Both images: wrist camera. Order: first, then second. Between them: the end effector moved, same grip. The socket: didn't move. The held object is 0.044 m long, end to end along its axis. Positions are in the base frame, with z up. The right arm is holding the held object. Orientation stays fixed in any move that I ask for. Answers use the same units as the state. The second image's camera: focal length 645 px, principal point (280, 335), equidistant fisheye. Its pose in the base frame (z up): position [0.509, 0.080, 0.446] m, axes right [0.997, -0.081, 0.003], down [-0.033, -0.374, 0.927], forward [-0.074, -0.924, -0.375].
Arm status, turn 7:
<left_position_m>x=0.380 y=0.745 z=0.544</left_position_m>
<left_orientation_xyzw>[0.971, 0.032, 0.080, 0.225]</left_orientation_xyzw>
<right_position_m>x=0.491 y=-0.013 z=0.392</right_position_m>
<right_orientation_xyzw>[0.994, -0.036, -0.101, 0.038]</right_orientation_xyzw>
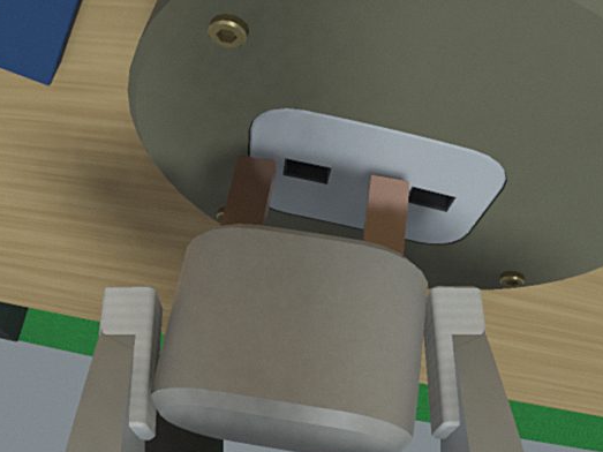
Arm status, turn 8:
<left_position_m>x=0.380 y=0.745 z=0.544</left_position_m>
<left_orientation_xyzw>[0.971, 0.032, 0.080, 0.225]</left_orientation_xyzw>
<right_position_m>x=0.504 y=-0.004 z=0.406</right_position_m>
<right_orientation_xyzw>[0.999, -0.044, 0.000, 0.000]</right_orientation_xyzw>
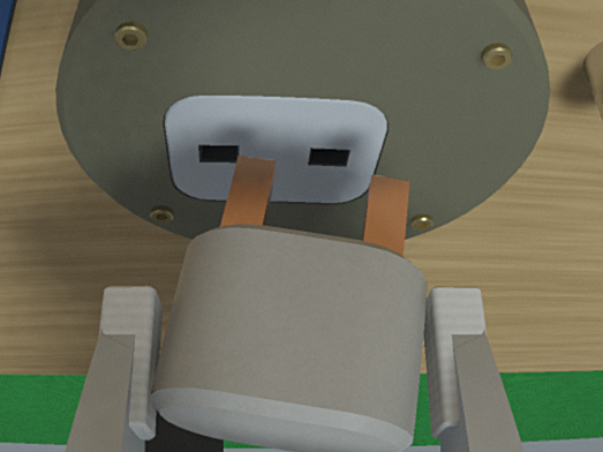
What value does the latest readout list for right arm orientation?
[0.999, -0.044, 0.000, 0.000]
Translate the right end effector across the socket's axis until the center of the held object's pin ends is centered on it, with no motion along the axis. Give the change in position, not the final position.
x=-0.010 y=-0.015 z=0.000
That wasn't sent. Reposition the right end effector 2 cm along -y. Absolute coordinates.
x=0.504 y=-0.024 z=0.406
